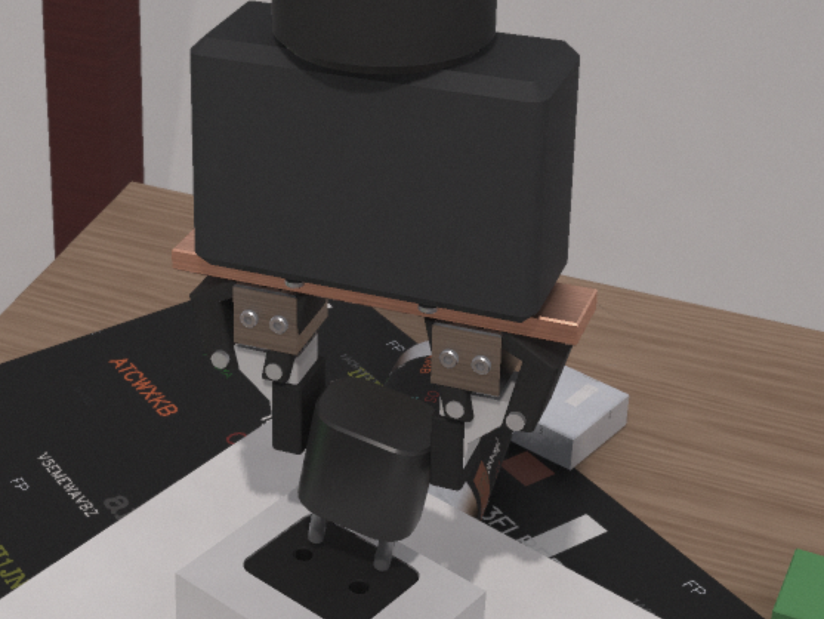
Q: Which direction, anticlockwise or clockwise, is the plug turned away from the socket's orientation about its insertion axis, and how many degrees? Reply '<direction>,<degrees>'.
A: anticlockwise,19

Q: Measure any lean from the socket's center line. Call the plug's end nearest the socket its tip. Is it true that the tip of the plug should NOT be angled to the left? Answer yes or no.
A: yes

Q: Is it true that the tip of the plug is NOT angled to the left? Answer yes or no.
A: no

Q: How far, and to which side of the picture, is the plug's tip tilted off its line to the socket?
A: 8° to the left

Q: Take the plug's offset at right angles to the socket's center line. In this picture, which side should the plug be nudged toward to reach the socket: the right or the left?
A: It should be nudged toward the left.

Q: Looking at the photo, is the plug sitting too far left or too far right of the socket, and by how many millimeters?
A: Too far right, 4 mm

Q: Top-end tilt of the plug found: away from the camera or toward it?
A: The top end is tilted 4° toward the camera.

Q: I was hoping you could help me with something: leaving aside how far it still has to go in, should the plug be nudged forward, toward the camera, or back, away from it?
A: forward

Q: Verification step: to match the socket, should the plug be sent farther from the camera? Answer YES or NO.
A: NO
